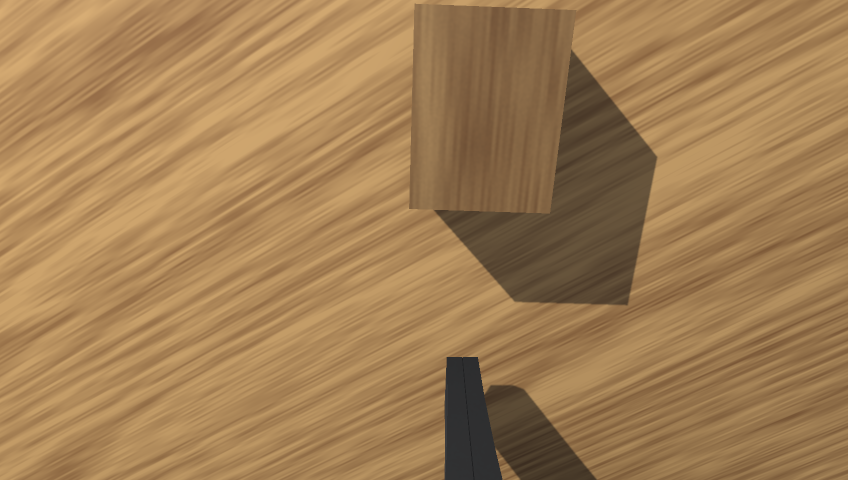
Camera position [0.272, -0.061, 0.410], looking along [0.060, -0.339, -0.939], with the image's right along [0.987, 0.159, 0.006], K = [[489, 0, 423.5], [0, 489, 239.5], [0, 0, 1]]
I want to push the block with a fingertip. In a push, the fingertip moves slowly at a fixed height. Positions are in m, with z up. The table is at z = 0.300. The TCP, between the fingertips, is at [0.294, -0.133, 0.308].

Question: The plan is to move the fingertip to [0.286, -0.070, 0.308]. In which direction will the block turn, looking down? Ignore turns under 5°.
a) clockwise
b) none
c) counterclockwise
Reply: b
